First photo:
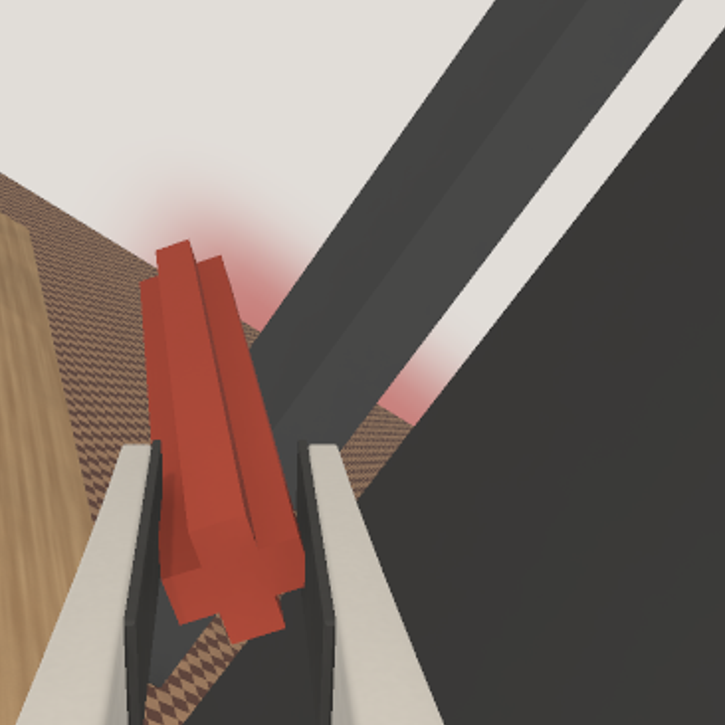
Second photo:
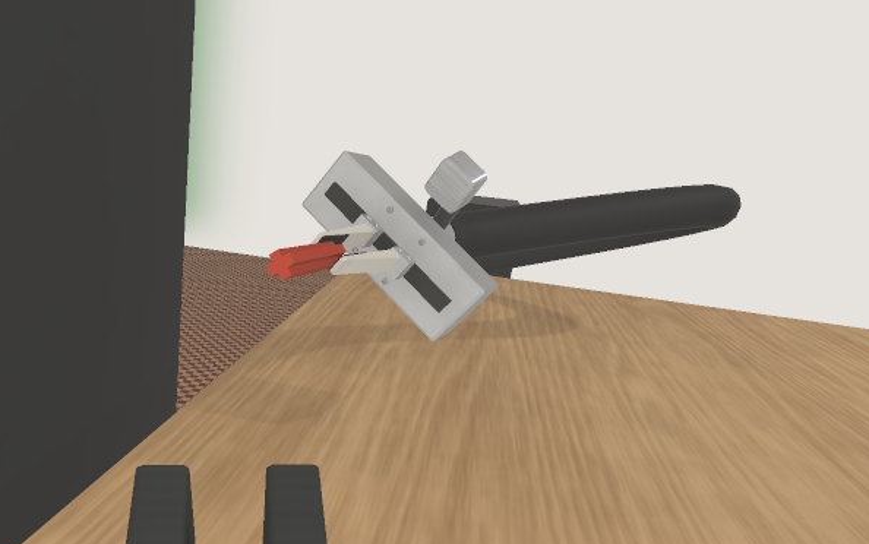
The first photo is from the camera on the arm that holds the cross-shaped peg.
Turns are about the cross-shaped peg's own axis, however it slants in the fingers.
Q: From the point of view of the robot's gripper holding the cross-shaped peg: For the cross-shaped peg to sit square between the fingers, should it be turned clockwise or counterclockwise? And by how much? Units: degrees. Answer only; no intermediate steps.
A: 17 deg clockwise
